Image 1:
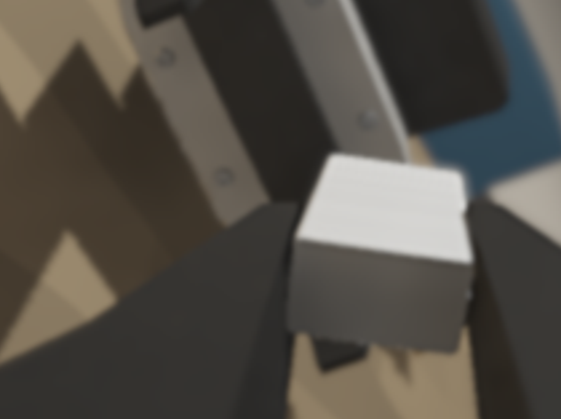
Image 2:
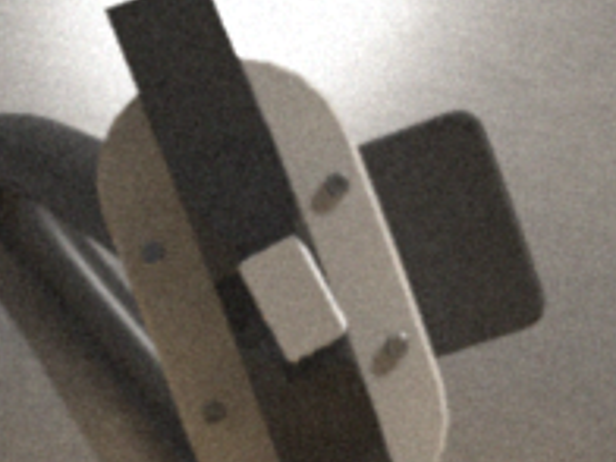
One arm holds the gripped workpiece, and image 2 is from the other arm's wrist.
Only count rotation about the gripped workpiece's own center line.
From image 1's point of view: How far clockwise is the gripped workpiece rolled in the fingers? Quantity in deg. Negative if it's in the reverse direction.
8
